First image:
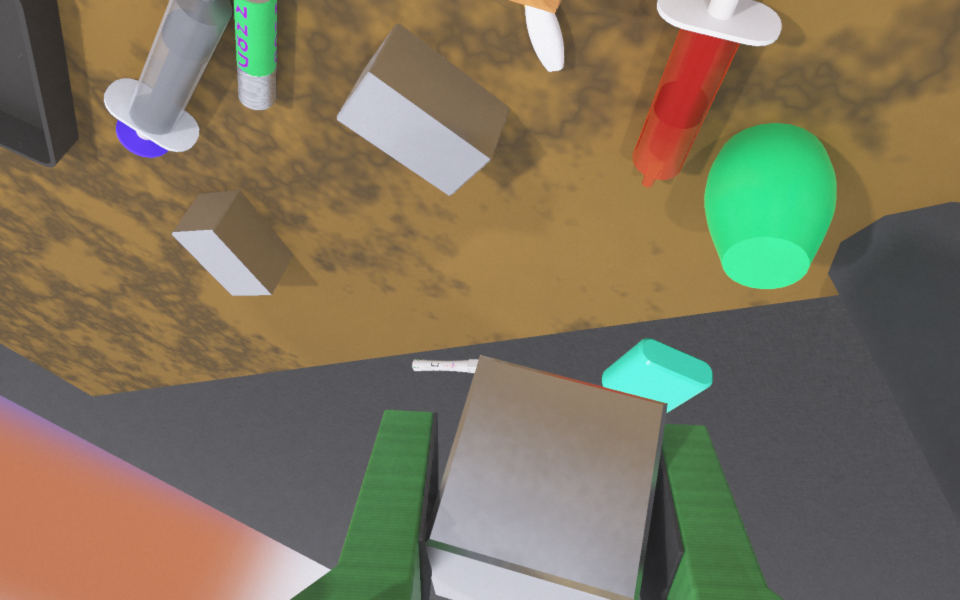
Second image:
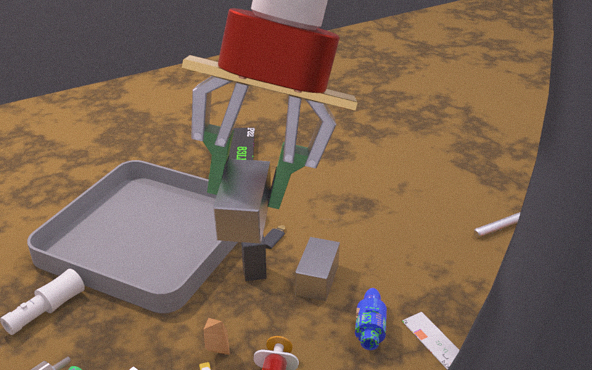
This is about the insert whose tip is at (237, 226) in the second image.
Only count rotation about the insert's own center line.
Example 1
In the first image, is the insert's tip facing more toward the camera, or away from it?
Away
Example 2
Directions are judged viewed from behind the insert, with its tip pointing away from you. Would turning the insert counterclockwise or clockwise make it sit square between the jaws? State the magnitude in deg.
Counterclockwise, 13 degrees
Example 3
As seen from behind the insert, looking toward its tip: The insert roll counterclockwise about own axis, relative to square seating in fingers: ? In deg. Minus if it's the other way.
-13
